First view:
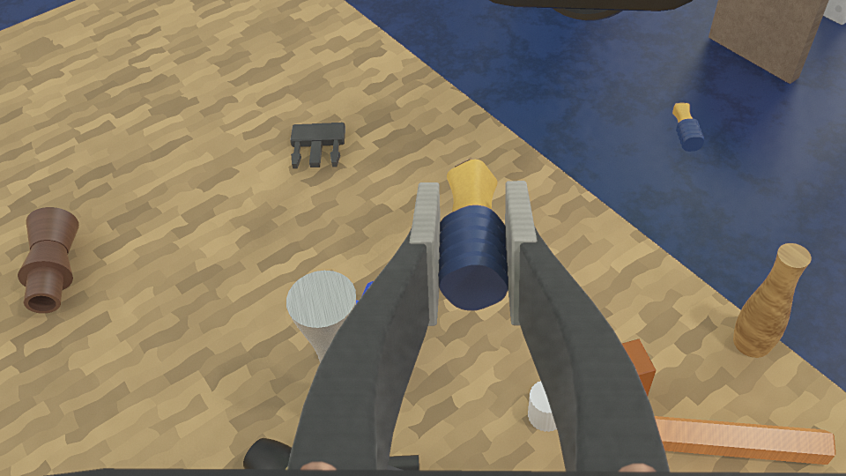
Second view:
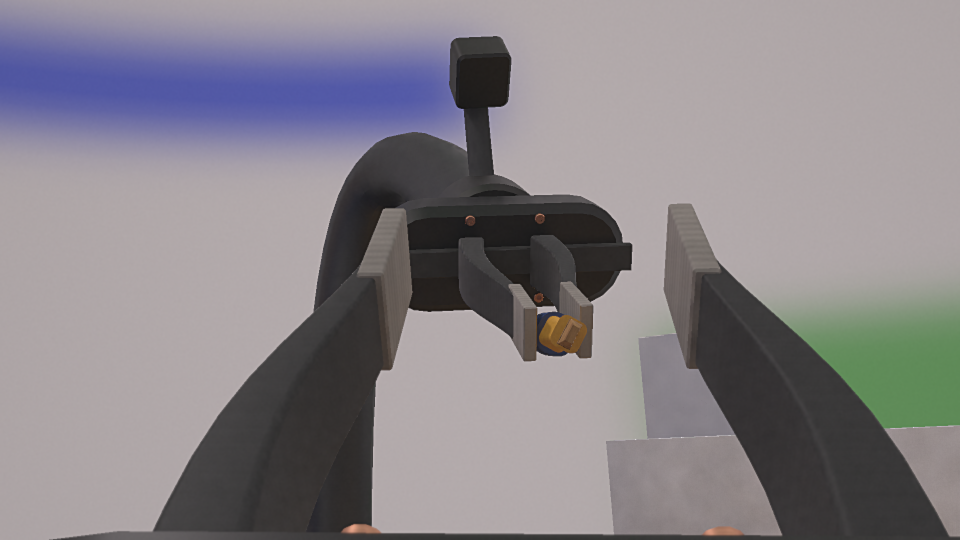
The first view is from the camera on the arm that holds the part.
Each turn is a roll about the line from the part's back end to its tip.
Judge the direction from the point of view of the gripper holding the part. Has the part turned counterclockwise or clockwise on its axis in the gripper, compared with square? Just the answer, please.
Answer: Counterclockwise

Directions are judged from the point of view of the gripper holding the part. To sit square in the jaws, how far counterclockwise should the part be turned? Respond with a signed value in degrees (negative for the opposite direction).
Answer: -31

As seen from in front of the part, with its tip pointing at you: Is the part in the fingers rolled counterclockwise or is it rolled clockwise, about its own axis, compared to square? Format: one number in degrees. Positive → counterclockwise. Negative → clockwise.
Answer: -31
